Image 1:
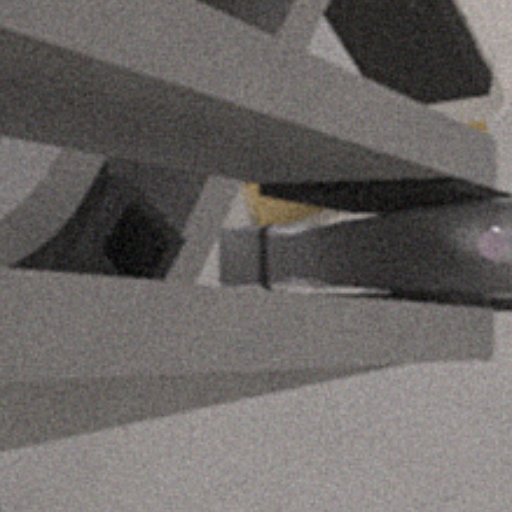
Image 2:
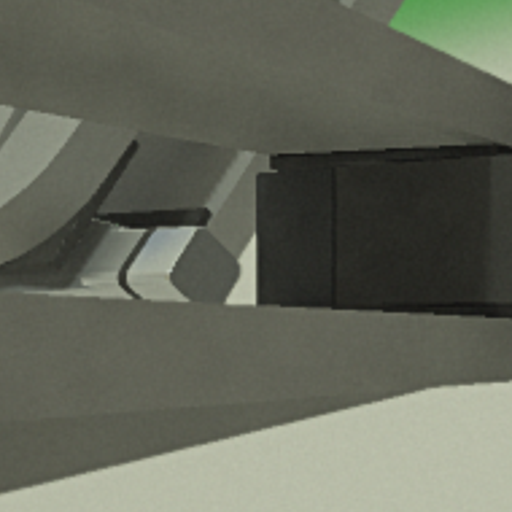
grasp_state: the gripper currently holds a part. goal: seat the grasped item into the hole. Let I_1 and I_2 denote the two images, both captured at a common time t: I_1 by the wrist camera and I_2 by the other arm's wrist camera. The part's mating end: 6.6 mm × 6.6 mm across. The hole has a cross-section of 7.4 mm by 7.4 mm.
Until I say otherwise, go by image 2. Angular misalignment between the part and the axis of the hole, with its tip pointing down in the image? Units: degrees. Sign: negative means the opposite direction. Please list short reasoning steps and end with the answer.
Tip at (206, 273)
20 mm back along its center line: (51, 277)
If it were straight, that would be at (54, 278)
The difference has a component of 0.8 px up in the image
At about 10.54 px/mm, that's 0.8 / 10.54 = 0.1 mm
Its rear end leans asin(0.1 / 20) = 0° that way
So: 0
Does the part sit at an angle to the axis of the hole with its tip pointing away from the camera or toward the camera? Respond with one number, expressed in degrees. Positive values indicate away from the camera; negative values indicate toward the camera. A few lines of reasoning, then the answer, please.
Tip at (206, 273)
20 mm back along its center line: (51, 277)
If it were straight, that would be at (54, 278)
The difference has a component of 3.1 px toward the camera
At about 9.7 px/mm, that's 3.1 / 9.7 = 0.3 mm
Its rear end leans asin(0.3 / 20) = 1° that way, so its tip points away from the camera
So: 1
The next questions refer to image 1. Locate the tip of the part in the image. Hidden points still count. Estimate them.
(239, 259)
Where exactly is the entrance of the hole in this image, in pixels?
(137, 247)
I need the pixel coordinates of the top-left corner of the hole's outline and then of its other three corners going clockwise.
(131, 198), (173, 242), (144, 295), (99, 252)
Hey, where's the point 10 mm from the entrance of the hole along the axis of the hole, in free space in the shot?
(216, 245)
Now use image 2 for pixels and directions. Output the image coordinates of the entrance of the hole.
(302, 244)
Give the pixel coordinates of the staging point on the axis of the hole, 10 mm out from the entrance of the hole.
(217, 248)
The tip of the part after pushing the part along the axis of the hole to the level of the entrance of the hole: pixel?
(304, 270)
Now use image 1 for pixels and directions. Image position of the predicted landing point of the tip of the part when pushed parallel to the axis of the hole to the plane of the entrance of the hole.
(149, 260)
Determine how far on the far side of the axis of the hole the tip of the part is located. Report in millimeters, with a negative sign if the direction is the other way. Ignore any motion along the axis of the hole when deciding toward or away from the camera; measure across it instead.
1.6
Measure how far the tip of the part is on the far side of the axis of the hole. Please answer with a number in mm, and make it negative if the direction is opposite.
1.6
